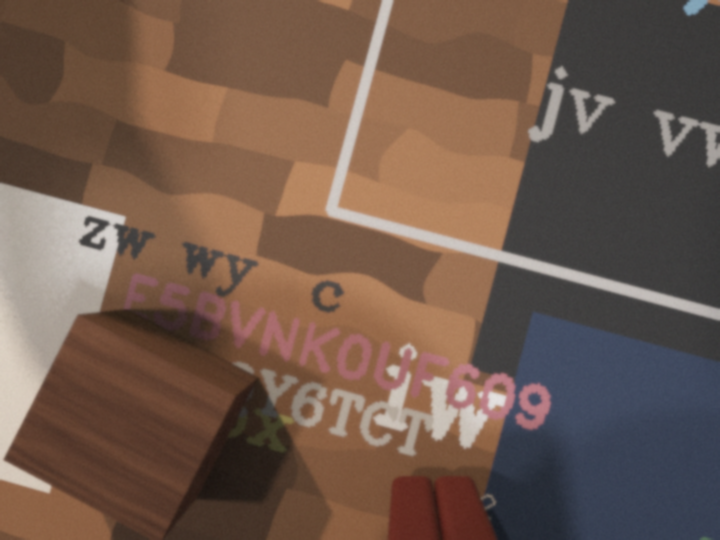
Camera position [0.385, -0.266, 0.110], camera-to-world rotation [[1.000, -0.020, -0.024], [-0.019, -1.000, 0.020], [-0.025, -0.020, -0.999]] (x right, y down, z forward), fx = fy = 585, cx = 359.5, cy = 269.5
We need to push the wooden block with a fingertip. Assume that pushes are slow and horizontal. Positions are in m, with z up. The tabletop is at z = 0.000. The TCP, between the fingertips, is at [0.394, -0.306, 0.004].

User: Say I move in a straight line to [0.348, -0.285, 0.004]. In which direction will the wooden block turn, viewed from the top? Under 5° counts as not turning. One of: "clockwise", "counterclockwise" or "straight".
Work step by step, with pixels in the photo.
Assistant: The push goes from [432, 502] to [172, 390].
In the photo, it goes mostly left.
The center of mass is at [141, 414]. Projected to the push's height, it's at [153, 408].
The push's line passes above the center of mass.
Pushing left, above the center of mass, turns it counterclockwise.
Answer: counterclockwise

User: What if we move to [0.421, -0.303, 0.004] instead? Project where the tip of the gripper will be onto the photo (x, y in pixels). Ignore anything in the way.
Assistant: [581, 488]

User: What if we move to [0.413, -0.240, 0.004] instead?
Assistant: [527, 135]

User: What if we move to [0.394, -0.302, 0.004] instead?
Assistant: [432, 482]

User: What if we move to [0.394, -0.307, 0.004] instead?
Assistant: [433, 513]
